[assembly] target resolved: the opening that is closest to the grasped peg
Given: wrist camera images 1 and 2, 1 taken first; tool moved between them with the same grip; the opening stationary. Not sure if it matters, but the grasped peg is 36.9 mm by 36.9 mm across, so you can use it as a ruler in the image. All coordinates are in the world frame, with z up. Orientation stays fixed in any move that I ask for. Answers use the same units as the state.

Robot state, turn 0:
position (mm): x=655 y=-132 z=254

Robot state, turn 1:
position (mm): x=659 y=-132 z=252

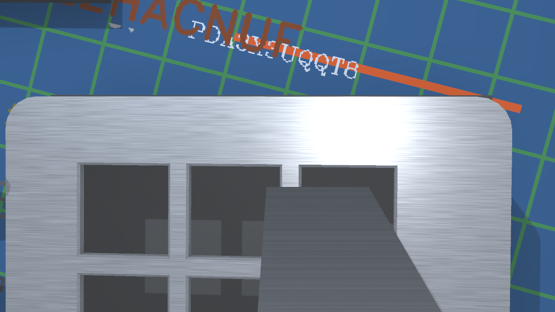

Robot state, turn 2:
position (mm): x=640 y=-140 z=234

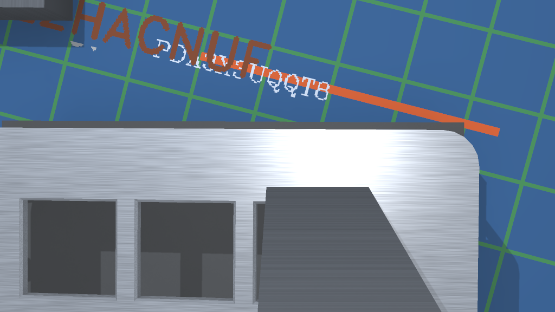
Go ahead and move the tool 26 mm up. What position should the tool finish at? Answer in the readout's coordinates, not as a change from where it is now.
x=640 y=-140 z=260

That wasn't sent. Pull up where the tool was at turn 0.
x=655 y=-132 z=254
